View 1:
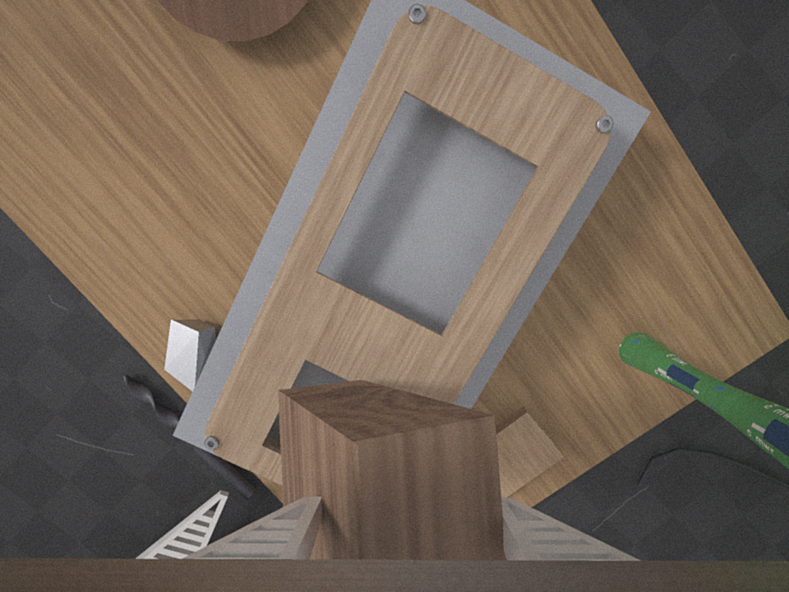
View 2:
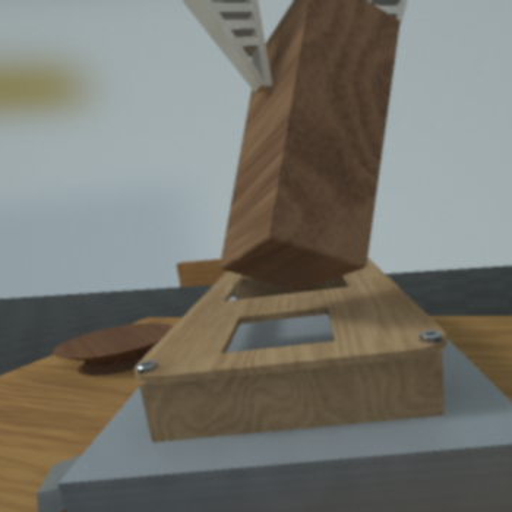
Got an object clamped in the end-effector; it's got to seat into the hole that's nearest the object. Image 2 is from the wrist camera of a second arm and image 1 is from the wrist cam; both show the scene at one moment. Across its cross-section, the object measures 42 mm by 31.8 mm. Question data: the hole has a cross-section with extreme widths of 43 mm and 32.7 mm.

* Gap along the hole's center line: 18.0 mm
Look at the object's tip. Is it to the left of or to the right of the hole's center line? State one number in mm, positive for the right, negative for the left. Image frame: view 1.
+4.6
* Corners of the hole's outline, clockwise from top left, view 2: (239, 317), (327, 307), (335, 341), (220, 353)
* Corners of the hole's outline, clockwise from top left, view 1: (305, 359), (377, 394), (331, 477), (261, 445)
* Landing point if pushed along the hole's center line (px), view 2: (293, 323)
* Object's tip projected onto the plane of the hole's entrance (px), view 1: (331, 417)
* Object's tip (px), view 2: (286, 269)
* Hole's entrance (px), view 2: (280, 327)
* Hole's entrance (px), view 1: (318, 420)
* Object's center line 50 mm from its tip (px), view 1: (375, 485)
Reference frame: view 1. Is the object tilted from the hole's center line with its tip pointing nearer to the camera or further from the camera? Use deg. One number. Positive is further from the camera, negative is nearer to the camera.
+24.2
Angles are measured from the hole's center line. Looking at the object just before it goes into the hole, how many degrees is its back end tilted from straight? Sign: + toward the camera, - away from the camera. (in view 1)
+24.2°
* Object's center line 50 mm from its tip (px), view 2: (309, 125)
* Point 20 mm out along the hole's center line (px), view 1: (309, 447)
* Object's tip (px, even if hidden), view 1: (324, 441)
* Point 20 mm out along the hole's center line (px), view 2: (272, 265)
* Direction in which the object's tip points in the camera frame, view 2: [-0.16, 0.98, -0.13]
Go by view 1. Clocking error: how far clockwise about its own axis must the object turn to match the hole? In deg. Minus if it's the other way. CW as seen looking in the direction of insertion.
+27.8
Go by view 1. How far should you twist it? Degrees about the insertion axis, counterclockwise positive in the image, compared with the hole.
-27.8
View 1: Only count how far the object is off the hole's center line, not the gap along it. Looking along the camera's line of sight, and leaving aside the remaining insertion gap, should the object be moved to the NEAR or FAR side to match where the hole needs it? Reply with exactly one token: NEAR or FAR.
FAR
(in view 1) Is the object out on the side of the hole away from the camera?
No
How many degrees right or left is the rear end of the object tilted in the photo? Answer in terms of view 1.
18.1° right.
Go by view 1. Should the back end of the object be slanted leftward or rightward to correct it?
It should be slanted leftward.
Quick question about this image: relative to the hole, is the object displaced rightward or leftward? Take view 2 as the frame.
It's displaced rightward.
